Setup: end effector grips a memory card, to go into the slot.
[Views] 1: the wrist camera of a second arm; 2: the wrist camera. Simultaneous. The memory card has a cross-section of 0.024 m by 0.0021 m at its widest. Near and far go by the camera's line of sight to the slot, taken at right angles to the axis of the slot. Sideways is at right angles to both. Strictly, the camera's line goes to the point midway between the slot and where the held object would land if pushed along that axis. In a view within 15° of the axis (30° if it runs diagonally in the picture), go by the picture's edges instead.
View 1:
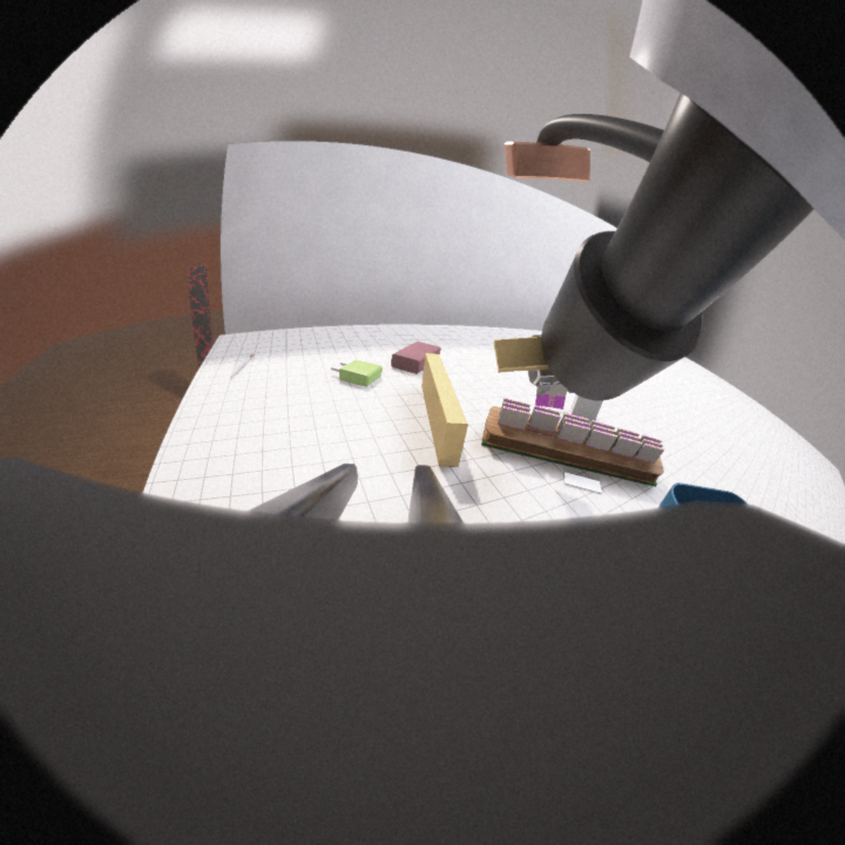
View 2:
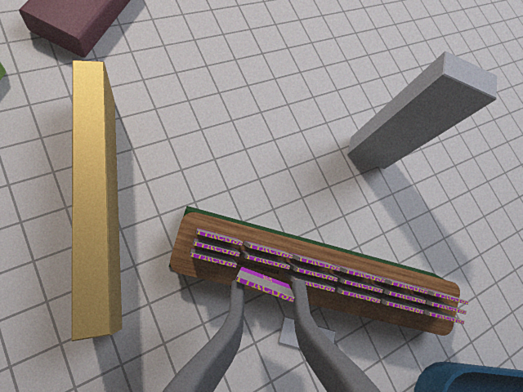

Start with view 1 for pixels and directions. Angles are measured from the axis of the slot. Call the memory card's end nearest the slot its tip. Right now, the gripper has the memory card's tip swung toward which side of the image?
Right
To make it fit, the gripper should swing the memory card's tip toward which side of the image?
Left
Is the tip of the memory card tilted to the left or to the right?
The tip is tilted to the right.
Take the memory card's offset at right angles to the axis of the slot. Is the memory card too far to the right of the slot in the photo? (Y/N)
N
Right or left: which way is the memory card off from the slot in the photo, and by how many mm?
Left, 2.7 mm
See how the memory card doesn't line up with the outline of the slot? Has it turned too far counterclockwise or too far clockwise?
clockwise
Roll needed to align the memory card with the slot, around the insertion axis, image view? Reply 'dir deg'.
ccw 5
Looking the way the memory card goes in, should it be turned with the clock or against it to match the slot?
Against it
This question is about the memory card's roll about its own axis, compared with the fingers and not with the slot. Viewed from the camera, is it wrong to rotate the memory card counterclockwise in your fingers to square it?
No
